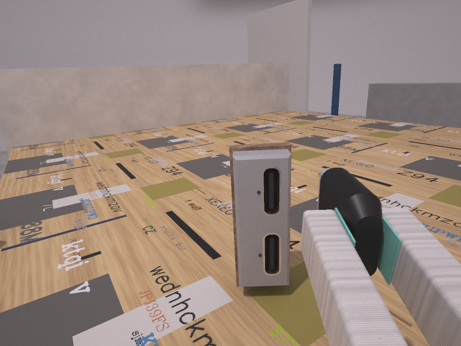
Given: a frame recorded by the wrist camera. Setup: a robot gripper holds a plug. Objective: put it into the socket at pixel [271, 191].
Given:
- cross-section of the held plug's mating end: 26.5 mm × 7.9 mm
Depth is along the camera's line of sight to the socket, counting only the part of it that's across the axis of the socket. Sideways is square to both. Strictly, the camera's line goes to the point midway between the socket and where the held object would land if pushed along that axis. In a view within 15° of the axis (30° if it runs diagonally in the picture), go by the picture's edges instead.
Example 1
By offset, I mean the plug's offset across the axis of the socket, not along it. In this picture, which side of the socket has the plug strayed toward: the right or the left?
It has strayed toward the right.

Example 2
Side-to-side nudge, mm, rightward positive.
-23.5 mm
